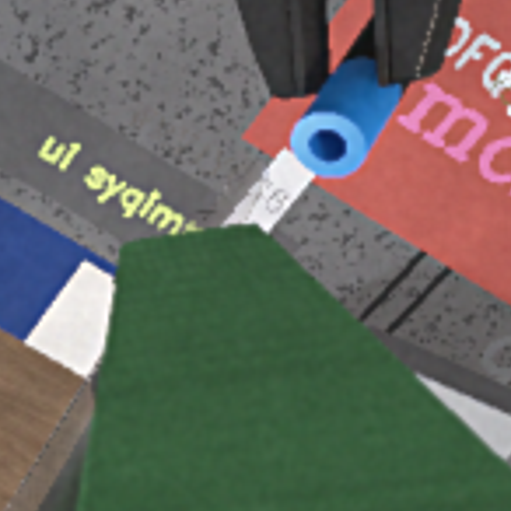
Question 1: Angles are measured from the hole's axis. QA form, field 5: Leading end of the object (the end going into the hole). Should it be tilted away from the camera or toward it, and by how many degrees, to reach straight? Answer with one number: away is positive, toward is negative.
-5°

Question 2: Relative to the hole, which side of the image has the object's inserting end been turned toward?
Left

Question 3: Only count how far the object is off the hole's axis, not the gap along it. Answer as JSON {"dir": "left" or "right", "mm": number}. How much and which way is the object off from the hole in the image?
{"dir": "left", "mm": 6.6}

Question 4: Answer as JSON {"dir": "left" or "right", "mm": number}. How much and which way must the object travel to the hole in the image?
{"dir": "right", "mm": 6.6}

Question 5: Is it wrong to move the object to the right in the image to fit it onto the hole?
No
